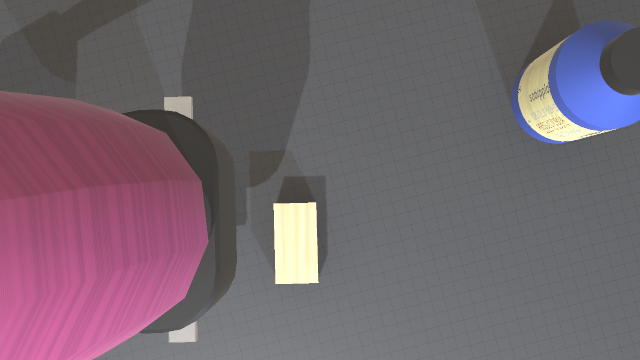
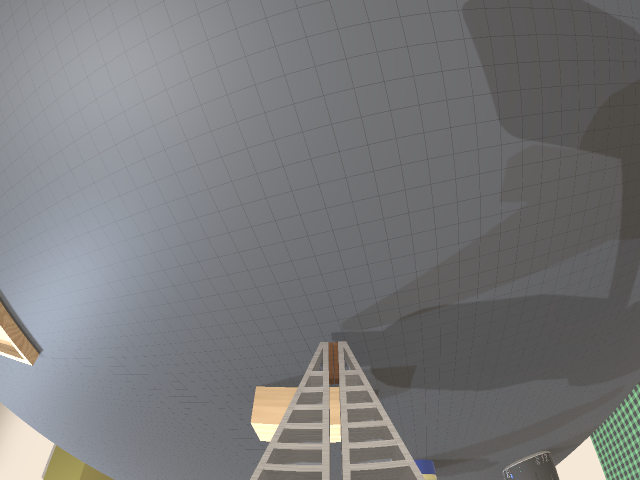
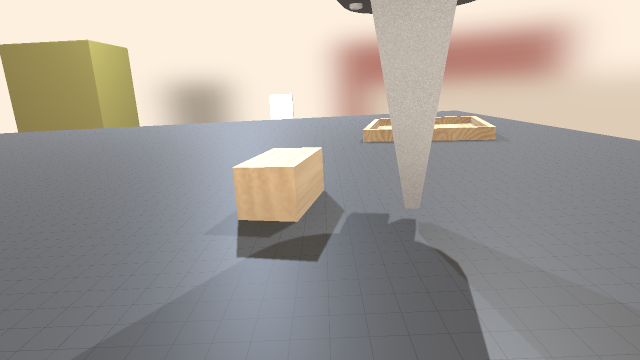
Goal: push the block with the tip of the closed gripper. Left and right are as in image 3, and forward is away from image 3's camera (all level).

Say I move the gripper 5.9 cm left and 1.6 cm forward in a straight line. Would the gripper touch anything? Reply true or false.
true
